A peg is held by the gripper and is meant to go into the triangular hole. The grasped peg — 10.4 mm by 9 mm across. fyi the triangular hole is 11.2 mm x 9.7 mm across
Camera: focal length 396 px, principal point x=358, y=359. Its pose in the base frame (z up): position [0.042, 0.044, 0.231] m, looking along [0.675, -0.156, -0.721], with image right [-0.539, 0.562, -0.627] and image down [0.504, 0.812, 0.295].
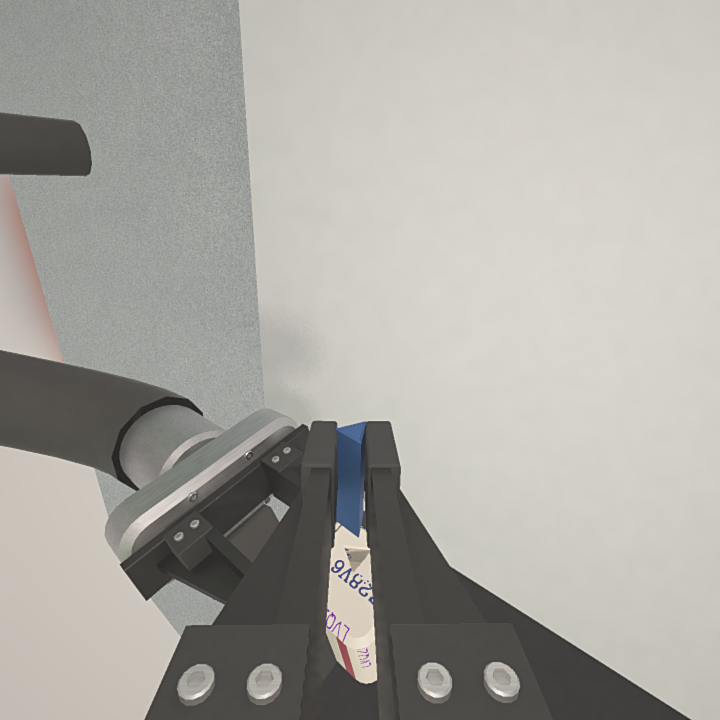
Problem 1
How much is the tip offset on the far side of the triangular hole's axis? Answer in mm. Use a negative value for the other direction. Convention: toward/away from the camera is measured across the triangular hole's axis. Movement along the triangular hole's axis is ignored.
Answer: -2.0
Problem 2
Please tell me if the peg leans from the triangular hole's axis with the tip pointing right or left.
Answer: Left
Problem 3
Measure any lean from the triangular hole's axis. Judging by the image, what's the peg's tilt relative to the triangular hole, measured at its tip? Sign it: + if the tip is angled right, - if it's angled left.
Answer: -8°
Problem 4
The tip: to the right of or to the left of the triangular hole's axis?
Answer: Right
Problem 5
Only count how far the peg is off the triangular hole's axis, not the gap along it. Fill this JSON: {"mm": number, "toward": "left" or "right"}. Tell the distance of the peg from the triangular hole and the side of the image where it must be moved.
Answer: {"mm": 1.2, "toward": "left"}
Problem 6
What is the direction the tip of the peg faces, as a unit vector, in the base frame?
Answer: [0.79, 0.60, -0.12]
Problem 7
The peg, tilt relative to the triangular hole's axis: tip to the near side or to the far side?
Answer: Far side
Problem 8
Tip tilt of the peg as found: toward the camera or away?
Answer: As found, the tip is tilted 2° away from the camera.
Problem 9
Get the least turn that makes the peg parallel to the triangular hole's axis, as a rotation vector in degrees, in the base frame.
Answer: [-2, 4, 6]
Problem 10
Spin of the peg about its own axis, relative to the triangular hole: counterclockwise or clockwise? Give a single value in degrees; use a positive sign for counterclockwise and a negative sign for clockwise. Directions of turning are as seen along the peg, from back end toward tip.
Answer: +32
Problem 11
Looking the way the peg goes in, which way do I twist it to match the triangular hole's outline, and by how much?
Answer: Clockwise, 32°
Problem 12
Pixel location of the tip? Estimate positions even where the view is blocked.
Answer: x=352, y=525
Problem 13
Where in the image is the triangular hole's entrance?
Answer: x=356, y=555
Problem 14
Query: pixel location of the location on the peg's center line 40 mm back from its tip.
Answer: x=353, y=443
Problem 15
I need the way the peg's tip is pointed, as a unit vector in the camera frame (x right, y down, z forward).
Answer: [-0.01, 0.85, 0.52]
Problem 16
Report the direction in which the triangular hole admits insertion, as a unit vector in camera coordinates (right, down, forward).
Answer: [0.12, 0.85, 0.51]
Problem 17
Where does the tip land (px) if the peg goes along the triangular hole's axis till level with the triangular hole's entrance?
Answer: x=360, y=559
